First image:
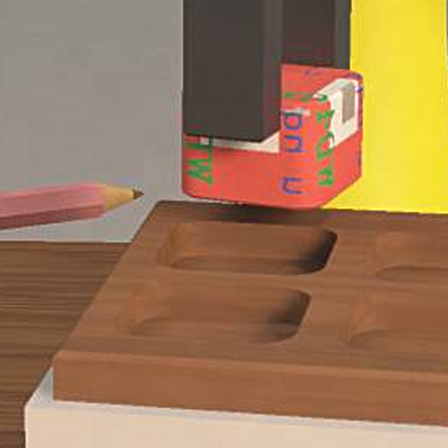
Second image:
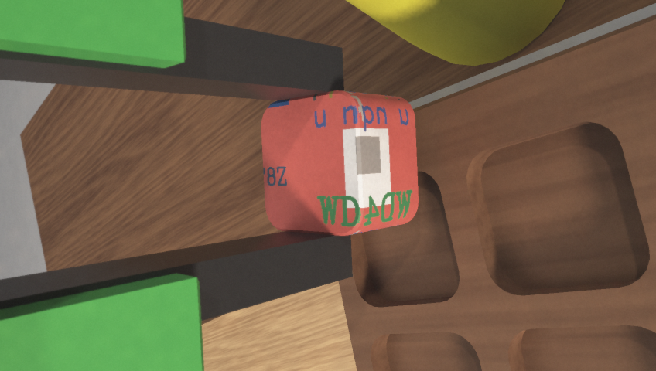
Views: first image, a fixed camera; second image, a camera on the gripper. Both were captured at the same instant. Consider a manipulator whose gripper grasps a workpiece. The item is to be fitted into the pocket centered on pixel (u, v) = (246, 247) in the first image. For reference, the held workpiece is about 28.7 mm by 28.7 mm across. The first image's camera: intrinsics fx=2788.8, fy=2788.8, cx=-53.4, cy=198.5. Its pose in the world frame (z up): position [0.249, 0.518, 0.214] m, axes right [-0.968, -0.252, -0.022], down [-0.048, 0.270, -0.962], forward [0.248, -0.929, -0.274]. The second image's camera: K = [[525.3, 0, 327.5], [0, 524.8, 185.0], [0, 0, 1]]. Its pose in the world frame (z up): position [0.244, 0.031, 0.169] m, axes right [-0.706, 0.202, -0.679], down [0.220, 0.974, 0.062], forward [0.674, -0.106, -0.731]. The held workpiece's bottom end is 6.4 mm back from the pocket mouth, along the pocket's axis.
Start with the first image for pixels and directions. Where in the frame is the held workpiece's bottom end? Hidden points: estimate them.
(272, 185)

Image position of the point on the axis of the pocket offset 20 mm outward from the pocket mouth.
(247, 141)

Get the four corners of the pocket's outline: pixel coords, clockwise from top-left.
(177, 219), (342, 228), (320, 277), (147, 267)

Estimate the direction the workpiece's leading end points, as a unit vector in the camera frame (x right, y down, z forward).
[0.02, 0.96, 0.27]

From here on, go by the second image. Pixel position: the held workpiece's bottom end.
(366, 162)

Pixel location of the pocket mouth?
(394, 241)

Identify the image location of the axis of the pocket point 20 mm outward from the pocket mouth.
(340, 254)

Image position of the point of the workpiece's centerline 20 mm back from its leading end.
(306, 165)

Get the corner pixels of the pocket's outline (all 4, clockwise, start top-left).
(336, 192), (434, 164), (465, 300), (360, 308)

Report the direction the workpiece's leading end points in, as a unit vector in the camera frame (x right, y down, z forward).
[0.68, -0.06, 0.73]

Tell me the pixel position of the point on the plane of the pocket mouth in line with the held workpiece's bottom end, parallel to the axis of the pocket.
(383, 161)

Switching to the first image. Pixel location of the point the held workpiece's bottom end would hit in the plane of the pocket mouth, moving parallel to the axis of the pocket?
(271, 218)

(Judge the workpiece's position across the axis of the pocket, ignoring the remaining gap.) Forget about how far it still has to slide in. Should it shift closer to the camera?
Yes

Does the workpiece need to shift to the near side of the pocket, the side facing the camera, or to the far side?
near

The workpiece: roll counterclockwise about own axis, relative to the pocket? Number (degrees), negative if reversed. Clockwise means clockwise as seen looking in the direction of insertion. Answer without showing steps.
-12

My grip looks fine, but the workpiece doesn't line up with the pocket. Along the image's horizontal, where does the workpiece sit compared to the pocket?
To the right of it.

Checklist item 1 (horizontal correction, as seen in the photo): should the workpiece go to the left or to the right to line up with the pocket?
Left

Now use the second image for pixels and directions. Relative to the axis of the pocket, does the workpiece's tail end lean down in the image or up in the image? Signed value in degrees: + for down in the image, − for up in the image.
0

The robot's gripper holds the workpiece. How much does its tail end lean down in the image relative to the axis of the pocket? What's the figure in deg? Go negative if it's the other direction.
0
